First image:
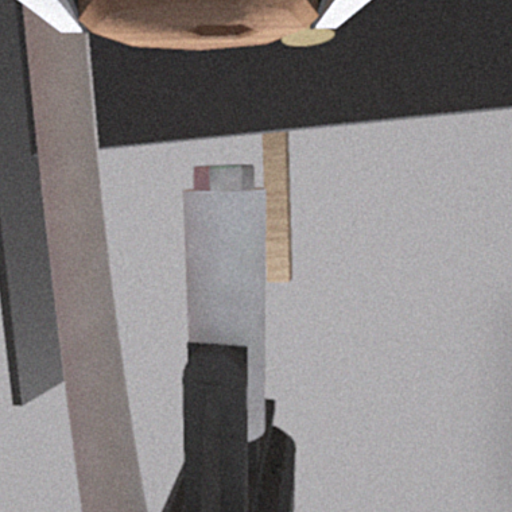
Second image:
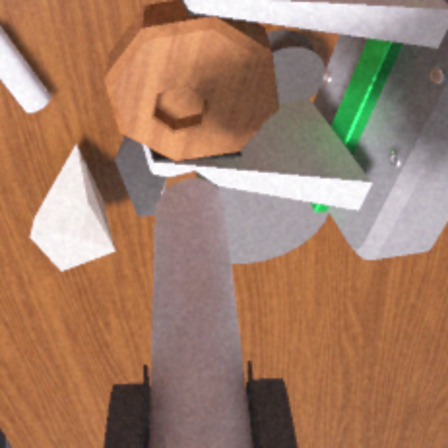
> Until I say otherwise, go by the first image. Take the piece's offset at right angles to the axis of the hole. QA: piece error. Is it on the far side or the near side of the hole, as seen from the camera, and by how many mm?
Near side, 2 mm
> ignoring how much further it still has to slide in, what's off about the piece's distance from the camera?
it's too close
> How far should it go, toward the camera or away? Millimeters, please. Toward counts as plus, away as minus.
-2 mm
